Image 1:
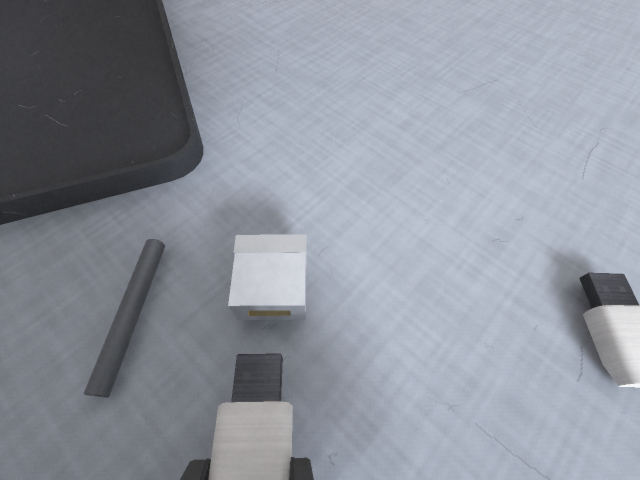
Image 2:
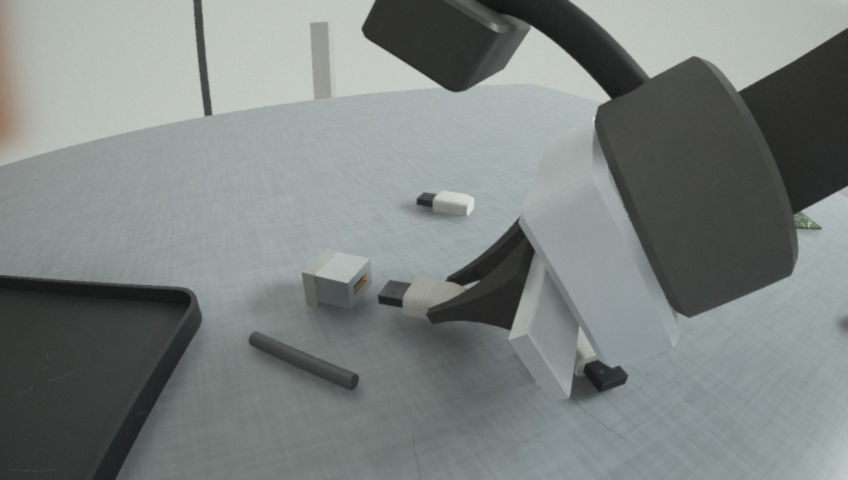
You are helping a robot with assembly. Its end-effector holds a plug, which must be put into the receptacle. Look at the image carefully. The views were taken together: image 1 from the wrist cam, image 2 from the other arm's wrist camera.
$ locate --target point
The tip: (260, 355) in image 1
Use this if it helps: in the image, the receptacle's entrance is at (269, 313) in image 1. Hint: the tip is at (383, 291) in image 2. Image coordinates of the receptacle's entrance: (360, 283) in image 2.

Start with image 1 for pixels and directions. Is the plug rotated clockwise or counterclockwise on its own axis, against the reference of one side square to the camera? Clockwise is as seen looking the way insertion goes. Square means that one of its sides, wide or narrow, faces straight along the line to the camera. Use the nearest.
counterclockwise
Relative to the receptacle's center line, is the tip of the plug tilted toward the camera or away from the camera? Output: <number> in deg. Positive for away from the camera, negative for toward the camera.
3
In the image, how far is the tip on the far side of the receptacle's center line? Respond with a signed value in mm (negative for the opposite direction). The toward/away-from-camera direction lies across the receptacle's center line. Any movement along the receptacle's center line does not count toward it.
0.3
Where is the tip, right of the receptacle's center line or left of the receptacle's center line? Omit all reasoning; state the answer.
left
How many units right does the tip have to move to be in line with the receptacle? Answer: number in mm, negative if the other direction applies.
1.7
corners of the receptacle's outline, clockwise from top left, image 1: (246, 310), (290, 310), (290, 315), (249, 315)
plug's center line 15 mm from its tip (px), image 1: (255, 418)
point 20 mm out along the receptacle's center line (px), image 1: (264, 388)
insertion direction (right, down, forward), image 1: [-0.01, -0.86, 0.50]
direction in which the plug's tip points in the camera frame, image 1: [-0.02, -0.83, 0.55]
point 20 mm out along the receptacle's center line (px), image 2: (403, 293)
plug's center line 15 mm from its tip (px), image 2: (417, 297)
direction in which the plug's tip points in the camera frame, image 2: [-0.94, -0.11, 0.33]
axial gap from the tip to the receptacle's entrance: 11.9 mm
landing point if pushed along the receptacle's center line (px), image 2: (358, 285)
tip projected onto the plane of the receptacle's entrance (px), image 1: (263, 313)
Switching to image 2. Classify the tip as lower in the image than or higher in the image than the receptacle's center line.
lower
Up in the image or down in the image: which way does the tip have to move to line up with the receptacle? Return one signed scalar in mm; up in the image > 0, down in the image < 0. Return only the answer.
1.1
